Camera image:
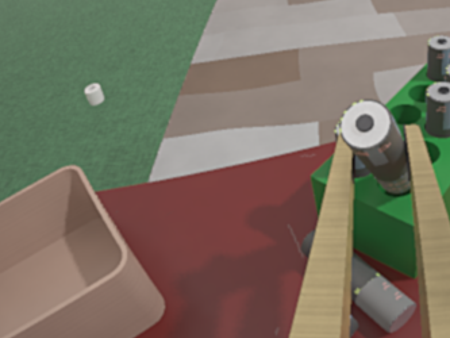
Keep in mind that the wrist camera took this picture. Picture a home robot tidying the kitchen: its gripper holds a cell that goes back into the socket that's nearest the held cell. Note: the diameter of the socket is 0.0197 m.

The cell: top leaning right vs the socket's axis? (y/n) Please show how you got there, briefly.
Bottom at (397, 174)
50 mm back along its center line: (374, 138)
If it were straight, that would be at (396, 86)
The difference has a component of 21.7 px left
At about 2.64 px/mm, that's 21.7 / 2.64 = 8.2 mm
Its top leans asin(8.2 / 50) = 9° that way, so its bottom points right
Answer: no
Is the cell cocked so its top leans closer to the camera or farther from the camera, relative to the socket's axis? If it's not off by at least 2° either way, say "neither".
closer
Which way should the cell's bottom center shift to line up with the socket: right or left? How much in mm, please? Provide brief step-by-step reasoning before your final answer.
Bottom at (397, 174), socket at (397, 181)
Gap along the axis ≈ 7.3 mm
Pushed straight in, it lands at (397, 184)
Its miss has a component of 0.3 px right
Scale that way ≈ 2.09 px/mm
Offset = 0.3 / 2.09 = 0.1 mm
Answer: left, 0.1 mm
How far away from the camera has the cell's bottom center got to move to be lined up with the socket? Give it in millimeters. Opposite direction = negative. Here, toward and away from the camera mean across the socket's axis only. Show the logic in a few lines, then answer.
Bottom at (397, 174), socket at (397, 181)
Gap along the axis ≈ 7.3 mm
Pushed straight in, it lands at (397, 184)
Its miss has a component of 3.0 px closer to the camera
Scale that way ≈ 1.51 px/mm
Offset = 3.0 / 1.51 = 2.0 mm
Answer: 2.0
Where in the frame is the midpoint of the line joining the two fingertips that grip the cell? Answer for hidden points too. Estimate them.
(379, 131)
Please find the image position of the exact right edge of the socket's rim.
(417, 181)
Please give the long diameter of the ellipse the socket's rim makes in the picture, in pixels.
41 px
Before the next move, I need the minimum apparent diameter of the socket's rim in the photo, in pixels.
29 px
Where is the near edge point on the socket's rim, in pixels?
(397, 197)
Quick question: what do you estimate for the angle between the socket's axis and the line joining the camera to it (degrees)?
43°
